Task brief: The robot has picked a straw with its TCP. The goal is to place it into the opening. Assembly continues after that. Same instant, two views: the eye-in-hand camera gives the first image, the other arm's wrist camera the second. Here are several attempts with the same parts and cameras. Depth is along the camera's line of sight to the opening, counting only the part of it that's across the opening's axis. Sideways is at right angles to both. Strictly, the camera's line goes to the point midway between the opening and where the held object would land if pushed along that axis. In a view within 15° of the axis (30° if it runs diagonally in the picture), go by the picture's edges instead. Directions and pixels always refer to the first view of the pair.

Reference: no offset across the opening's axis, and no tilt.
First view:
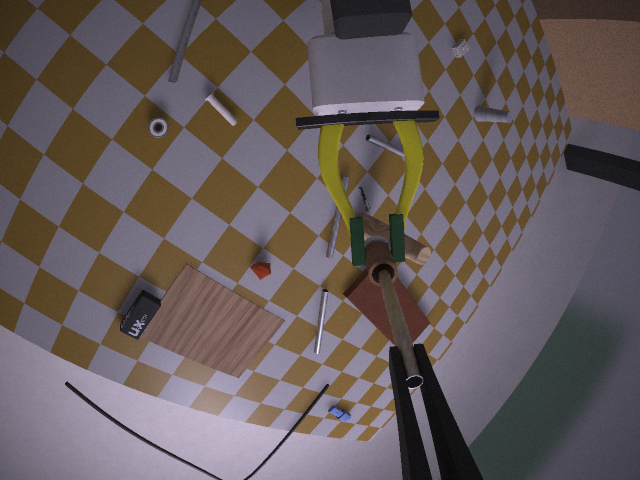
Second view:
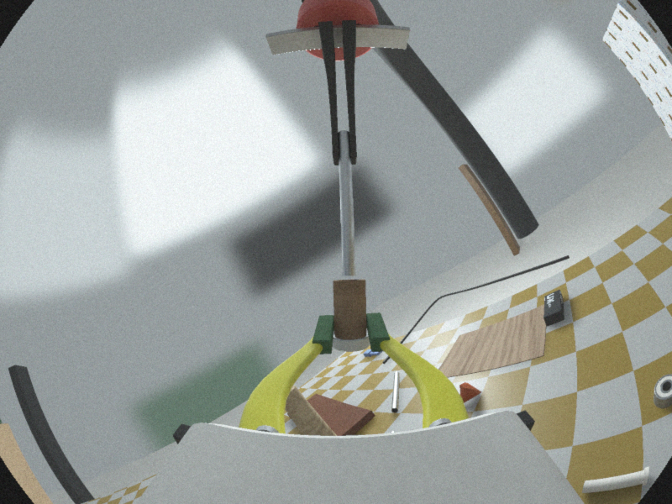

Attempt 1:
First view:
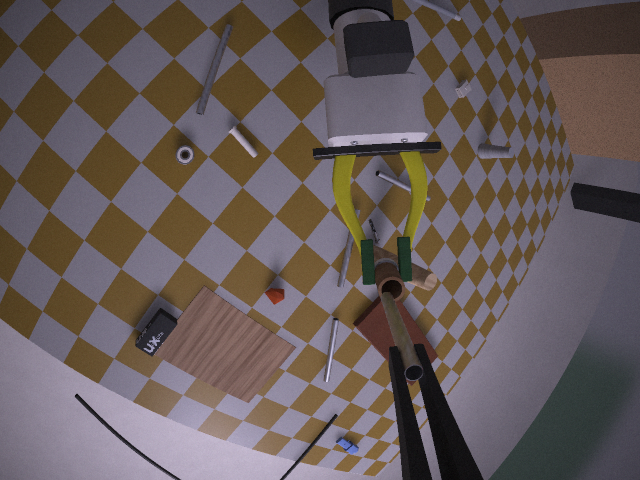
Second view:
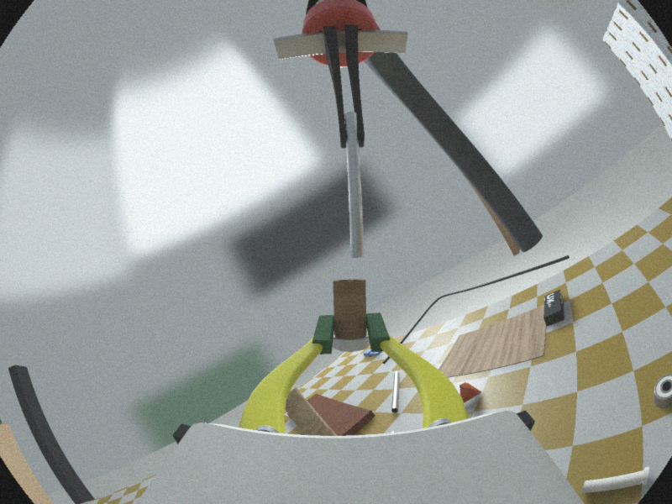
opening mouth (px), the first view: (391,289)

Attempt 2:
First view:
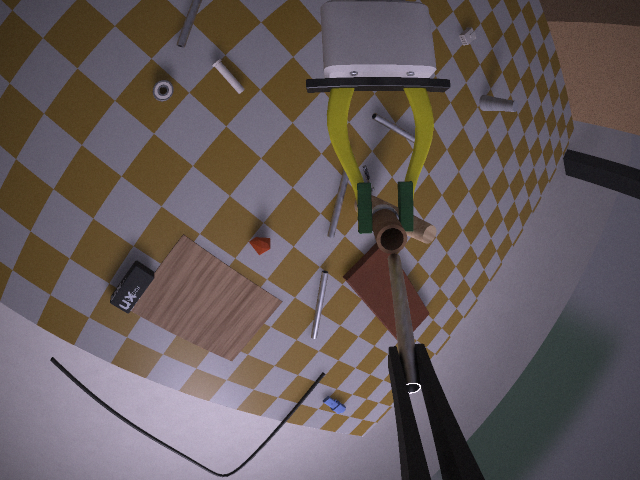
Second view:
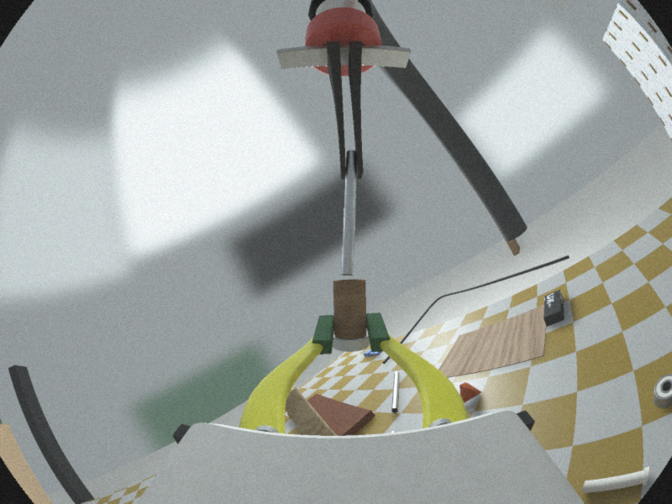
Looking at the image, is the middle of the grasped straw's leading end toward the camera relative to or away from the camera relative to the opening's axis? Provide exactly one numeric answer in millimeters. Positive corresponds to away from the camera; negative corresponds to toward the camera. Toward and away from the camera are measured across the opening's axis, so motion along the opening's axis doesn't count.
10
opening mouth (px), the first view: (392,239)

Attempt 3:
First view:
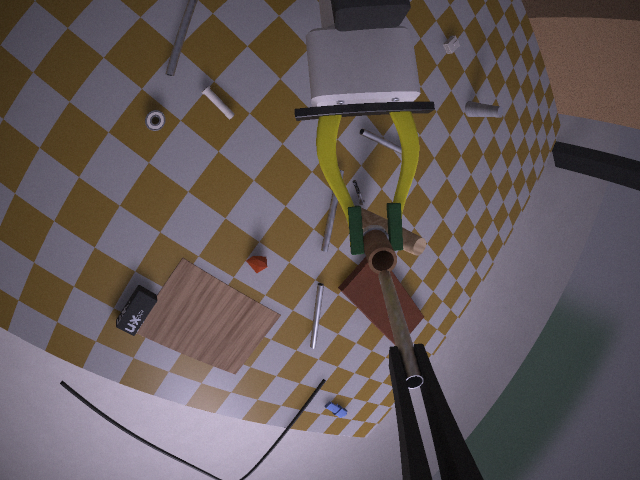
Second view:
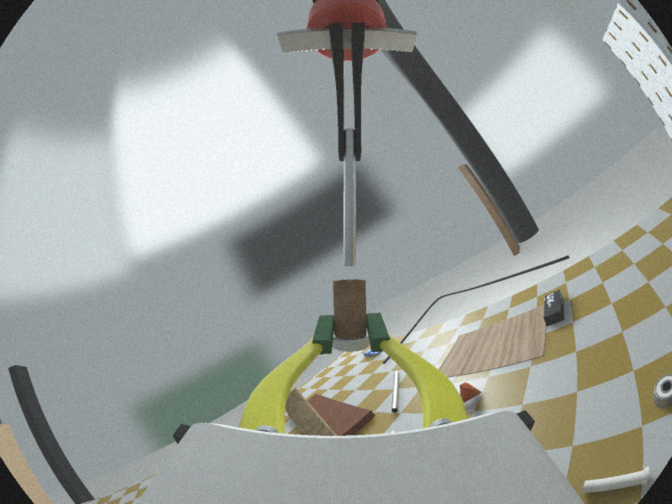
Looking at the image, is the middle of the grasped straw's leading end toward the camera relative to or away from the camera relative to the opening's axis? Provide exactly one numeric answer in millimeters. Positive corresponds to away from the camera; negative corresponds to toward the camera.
5
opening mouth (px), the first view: (382,260)

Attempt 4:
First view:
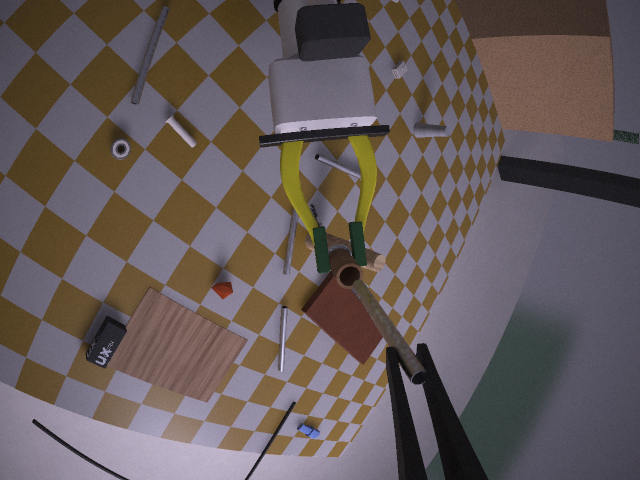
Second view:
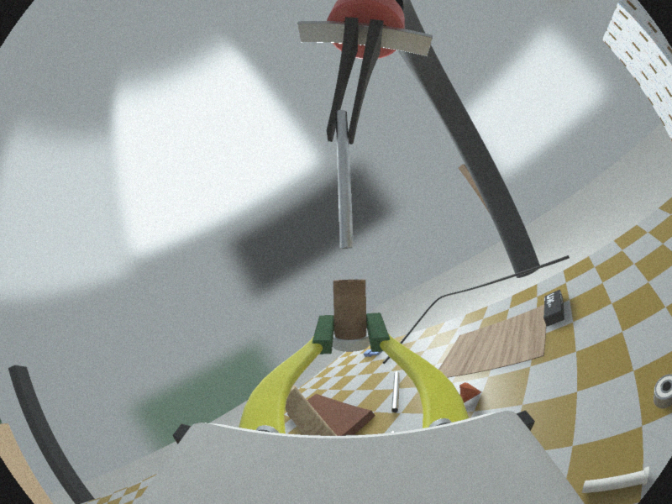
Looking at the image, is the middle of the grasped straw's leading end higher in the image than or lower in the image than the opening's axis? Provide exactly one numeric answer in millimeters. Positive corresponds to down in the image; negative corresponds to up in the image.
-2
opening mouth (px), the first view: (349,276)
